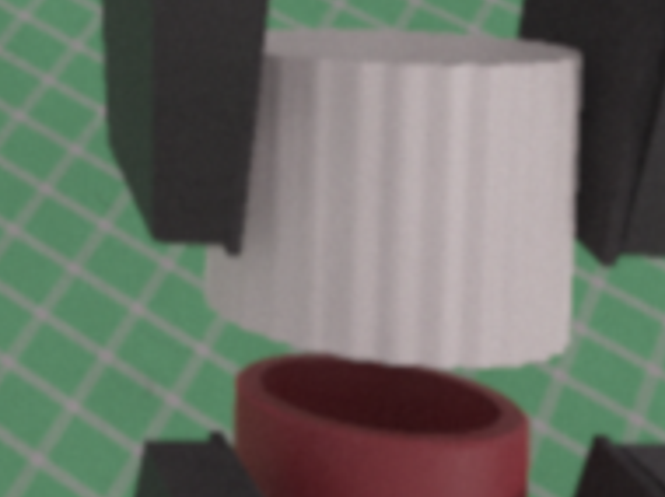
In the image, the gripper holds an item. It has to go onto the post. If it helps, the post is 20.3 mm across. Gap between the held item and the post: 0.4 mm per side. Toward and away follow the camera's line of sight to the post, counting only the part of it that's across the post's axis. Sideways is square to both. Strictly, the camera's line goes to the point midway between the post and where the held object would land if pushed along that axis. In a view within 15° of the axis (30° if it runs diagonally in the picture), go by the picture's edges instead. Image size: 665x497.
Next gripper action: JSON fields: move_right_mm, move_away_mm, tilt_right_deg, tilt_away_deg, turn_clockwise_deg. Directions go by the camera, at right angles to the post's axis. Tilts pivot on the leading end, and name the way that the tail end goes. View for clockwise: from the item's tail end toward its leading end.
{"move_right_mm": 0.1, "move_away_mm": 0.0, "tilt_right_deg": 0, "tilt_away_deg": 0, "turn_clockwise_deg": 0}

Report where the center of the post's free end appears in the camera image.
(376, 393)

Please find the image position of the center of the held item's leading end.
(376, 314)

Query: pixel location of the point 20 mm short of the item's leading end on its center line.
(385, 59)

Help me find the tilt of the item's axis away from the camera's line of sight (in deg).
75°

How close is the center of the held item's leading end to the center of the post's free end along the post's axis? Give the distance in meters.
0.0063 m

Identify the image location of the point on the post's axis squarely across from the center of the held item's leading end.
(378, 314)

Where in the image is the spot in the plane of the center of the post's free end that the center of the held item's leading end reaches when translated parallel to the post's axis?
(374, 392)
